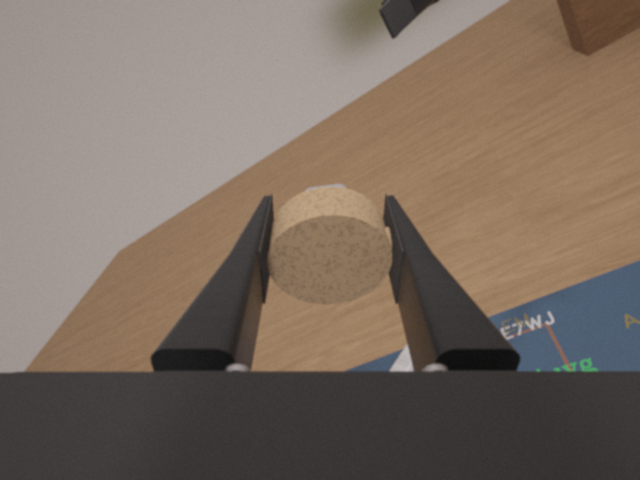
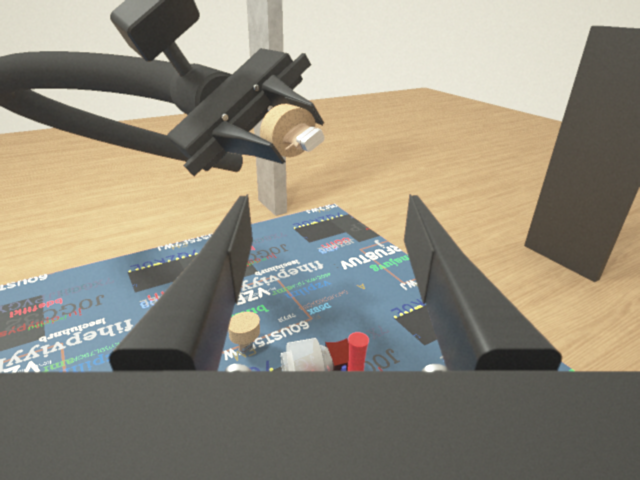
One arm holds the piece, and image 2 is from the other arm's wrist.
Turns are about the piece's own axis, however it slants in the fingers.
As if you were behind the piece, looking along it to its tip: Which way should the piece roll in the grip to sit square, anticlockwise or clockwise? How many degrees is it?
8° clockwise
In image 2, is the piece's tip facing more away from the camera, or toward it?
toward
